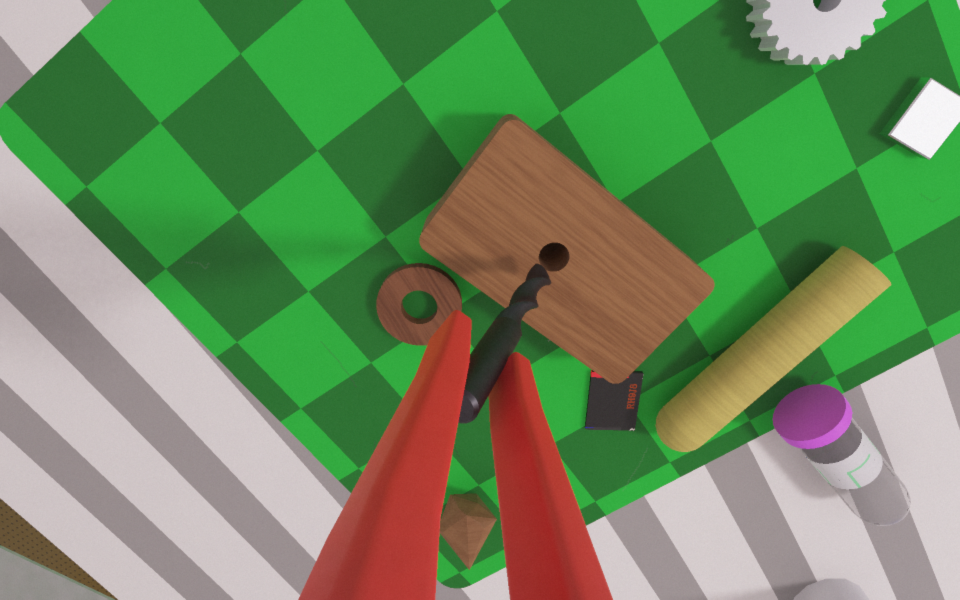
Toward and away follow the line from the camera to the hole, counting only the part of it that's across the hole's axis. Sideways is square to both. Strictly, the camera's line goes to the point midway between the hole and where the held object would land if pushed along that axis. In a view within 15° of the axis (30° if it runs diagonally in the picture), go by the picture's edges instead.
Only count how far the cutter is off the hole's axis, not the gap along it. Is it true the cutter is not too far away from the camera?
No
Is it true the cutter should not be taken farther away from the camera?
Yes
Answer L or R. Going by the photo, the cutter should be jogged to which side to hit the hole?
R
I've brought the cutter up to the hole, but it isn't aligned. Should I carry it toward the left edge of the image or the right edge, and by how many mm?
The right edge, 6.2 mm
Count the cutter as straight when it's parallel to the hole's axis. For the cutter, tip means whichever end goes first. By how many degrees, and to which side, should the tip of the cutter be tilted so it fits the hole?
16° to the left
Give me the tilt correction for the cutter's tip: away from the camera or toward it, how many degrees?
Toward the camera, 7°
